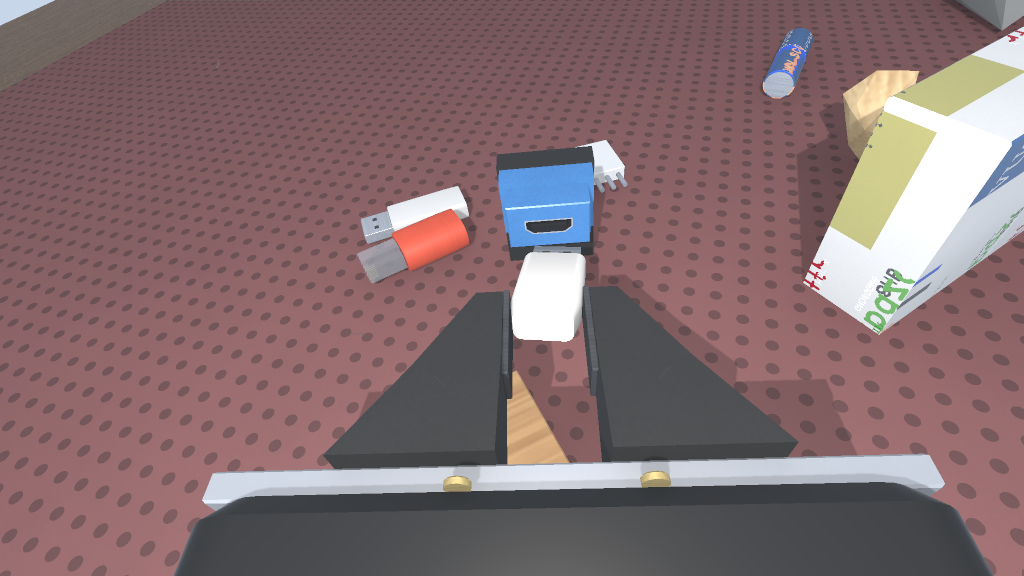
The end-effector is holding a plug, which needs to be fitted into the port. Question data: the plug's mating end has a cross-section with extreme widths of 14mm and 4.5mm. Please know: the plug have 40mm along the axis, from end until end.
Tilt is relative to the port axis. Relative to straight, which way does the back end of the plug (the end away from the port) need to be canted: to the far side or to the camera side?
Far side
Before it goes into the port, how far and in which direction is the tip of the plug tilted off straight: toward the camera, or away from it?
19° away from the camera
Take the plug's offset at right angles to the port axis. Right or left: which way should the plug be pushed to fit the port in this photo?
It should be pushed to the left.
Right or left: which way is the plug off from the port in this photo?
It's off to the right.
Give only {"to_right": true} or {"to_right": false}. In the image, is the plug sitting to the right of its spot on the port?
{"to_right": true}
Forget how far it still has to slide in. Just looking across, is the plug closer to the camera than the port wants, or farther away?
farther away
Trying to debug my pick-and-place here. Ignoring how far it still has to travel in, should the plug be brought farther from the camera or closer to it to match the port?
Closer
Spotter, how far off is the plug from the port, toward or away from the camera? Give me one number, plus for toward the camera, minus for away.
-1.6 mm
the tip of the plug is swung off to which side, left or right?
right
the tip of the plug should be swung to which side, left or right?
left
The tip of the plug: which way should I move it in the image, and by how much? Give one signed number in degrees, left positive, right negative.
7°
